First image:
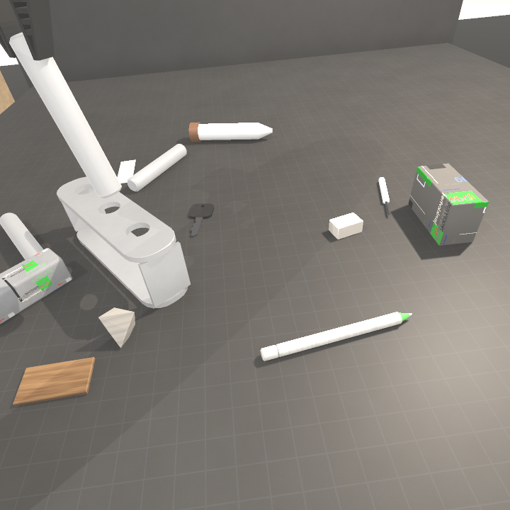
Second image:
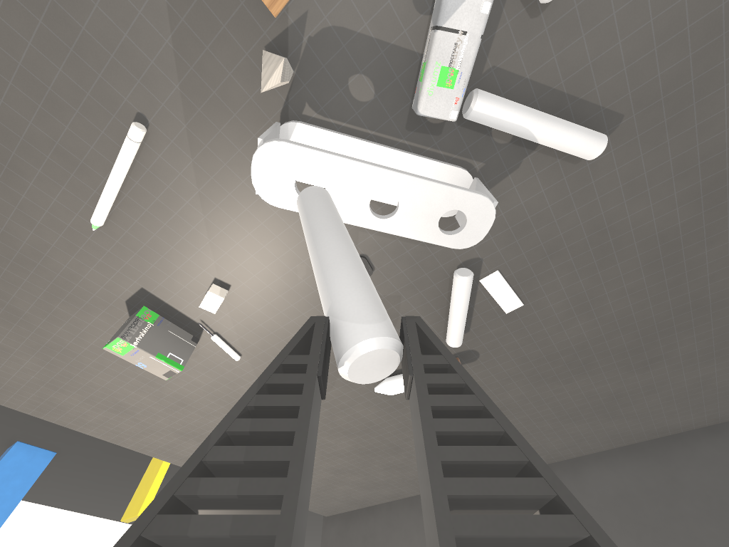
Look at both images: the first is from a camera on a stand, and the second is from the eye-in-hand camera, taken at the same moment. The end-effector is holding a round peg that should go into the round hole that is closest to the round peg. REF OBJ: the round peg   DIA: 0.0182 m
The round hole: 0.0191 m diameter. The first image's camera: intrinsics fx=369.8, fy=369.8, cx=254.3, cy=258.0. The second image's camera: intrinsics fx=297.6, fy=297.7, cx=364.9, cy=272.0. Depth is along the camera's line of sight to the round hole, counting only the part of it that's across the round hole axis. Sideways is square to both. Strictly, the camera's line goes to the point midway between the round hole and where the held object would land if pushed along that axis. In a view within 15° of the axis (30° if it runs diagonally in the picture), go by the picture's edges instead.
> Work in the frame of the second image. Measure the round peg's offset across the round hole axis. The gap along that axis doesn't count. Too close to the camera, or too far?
Too close.
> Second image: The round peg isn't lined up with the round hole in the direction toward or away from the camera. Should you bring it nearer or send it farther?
Farther
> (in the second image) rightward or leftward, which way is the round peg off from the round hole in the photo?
rightward
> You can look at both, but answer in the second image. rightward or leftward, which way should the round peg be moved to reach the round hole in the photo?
leftward
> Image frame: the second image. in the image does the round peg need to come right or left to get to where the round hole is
left
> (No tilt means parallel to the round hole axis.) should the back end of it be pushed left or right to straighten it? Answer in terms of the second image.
left
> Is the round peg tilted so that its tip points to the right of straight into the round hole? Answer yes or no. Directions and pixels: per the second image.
no
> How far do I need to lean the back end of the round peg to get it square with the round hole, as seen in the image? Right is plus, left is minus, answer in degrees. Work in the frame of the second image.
-15°
